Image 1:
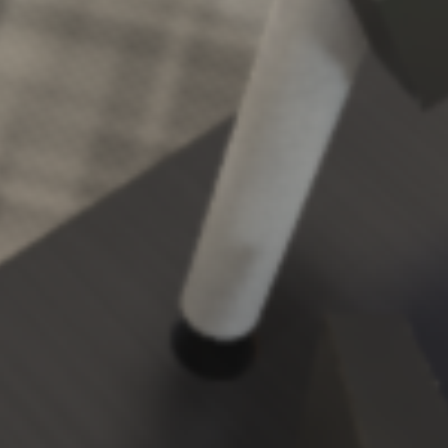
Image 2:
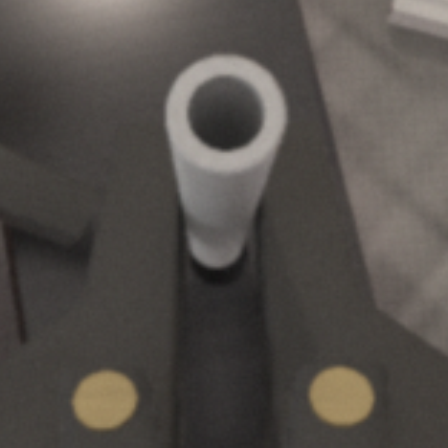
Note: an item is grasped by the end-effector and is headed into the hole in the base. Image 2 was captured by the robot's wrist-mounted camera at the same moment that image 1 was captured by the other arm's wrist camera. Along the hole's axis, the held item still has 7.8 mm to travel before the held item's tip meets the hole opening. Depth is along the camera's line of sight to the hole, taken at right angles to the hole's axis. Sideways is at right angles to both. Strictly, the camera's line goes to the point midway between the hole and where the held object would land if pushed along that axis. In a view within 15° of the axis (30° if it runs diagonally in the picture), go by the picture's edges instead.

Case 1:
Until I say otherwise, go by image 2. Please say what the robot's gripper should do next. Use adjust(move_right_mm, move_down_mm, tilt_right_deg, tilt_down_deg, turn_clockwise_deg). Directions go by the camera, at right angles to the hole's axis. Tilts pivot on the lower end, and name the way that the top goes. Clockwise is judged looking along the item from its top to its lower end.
adjust(0.3, 1.1, -1, -3, 0)
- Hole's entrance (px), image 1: (214, 342)
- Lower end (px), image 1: (219, 305)
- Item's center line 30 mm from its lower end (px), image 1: (298, 84)
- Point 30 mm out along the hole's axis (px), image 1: (273, 151)
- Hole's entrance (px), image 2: (218, 255)
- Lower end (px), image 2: (216, 240)
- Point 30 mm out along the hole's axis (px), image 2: (217, 223)
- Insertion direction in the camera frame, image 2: [0.01, 0.30, 0.95]
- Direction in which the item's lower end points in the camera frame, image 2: [0.00, 0.25, 0.97]
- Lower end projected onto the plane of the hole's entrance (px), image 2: (216, 248)
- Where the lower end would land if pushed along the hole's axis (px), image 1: (207, 348)
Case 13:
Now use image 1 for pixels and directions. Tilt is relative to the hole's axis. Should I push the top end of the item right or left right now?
Left
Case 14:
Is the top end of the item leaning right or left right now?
Right
